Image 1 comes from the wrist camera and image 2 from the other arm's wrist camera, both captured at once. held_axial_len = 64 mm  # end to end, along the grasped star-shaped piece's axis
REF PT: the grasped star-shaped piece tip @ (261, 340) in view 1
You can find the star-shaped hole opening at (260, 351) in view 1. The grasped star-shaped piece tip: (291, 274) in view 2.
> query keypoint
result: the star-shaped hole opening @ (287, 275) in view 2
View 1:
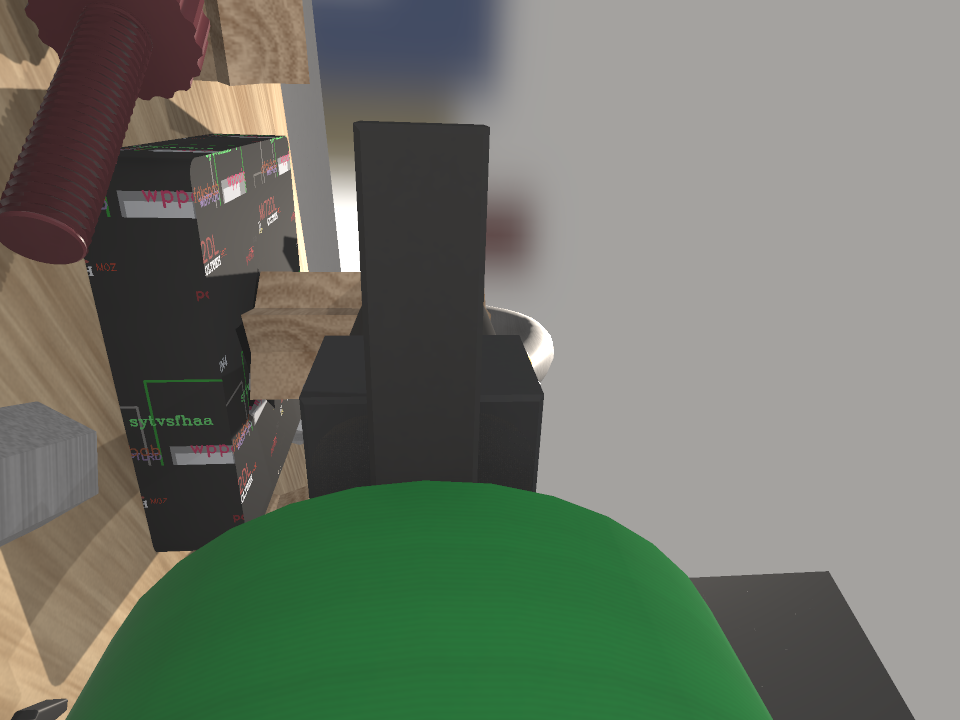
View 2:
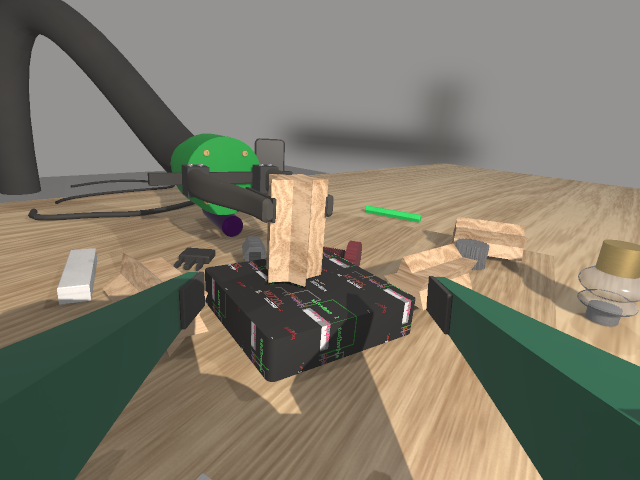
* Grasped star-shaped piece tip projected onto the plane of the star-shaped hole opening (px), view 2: (291, 275)
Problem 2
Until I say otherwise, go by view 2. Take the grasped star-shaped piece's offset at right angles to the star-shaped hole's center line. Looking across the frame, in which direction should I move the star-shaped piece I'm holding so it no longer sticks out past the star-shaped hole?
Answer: To the left.
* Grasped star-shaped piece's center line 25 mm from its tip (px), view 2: (293, 238)
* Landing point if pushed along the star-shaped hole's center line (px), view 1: (260, 340)
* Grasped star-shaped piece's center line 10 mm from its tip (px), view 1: (297, 340)
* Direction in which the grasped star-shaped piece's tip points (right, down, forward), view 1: [-0.99, 0.01, -0.10]
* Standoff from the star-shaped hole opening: 0.1 mm
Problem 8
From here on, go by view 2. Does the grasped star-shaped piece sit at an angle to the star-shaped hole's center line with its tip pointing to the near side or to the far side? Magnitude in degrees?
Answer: 0 degrees
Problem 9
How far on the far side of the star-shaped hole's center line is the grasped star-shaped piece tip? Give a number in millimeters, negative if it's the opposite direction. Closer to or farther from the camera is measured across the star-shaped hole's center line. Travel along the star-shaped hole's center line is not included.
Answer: 0.4
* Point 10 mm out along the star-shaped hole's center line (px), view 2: (287, 260)
